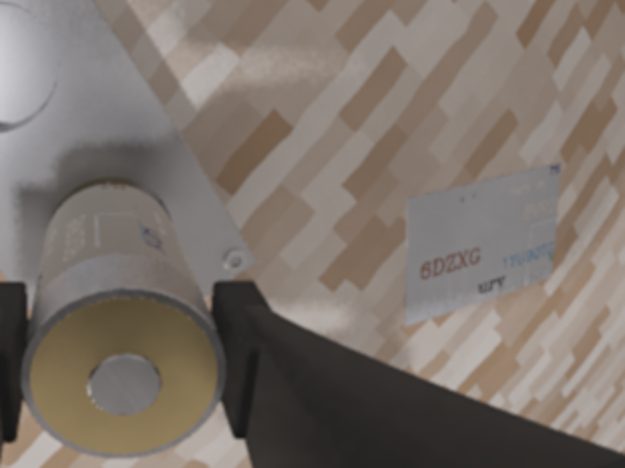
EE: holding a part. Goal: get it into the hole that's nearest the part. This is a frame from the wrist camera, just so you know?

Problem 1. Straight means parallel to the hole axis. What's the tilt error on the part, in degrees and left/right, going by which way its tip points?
3° right
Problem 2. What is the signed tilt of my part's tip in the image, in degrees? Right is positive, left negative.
3°
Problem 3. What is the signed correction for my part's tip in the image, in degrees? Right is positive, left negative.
-3°
